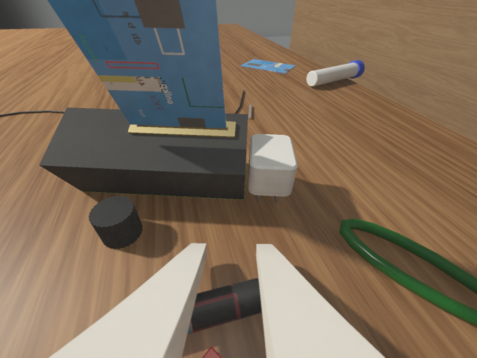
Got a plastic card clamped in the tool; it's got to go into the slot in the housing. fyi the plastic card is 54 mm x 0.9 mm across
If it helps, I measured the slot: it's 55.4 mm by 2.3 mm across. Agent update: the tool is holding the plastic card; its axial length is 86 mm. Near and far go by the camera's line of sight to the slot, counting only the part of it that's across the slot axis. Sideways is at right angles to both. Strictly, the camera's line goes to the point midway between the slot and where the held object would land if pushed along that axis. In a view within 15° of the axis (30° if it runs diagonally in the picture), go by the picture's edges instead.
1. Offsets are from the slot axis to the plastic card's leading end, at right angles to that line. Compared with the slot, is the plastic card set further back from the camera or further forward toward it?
Further forward
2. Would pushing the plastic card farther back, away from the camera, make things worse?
No
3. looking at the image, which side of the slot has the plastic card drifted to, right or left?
left
